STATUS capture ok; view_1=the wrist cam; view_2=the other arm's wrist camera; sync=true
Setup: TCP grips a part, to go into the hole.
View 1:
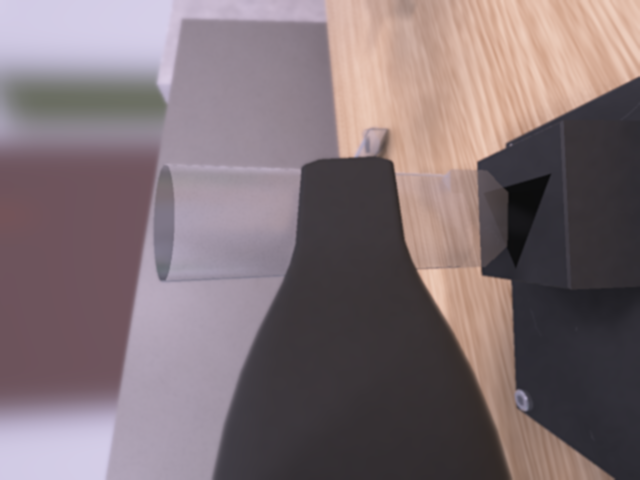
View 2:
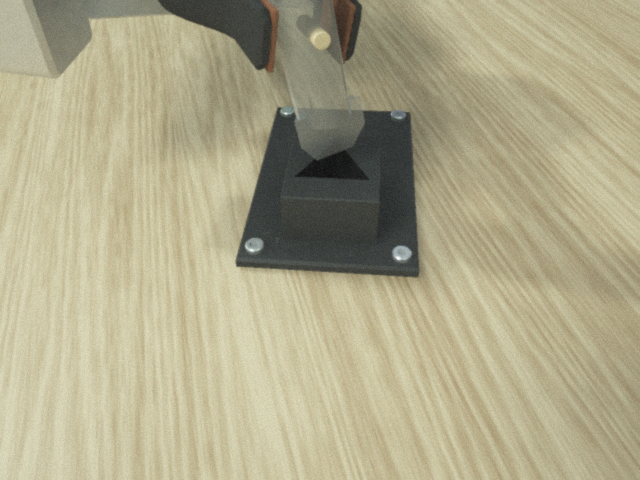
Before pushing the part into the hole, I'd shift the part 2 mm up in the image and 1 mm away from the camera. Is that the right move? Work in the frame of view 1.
No. Swing the part's back end 10 degrees away from the camera, pivoting on its tip. Twist it 26 degrees clockwise, as seen from its back end. Then make that move, and guide it straight in.
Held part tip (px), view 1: (495, 219)
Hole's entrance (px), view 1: (513, 212)
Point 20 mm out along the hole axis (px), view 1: (433, 214)
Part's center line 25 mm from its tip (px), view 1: (400, 219)
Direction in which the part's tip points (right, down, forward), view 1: [0.97, -0.02, 0.25]
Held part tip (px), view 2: (330, 147)
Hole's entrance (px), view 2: (333, 164)
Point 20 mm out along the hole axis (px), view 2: (333, 110)
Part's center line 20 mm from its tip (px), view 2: (318, 91)
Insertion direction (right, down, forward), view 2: [0.02, 0.69, 0.72]
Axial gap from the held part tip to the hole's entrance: 5 mm
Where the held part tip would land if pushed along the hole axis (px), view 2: (330, 161)
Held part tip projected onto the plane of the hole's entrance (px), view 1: (516, 218)
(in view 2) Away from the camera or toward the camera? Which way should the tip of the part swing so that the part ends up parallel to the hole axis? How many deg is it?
Away, 1 degree
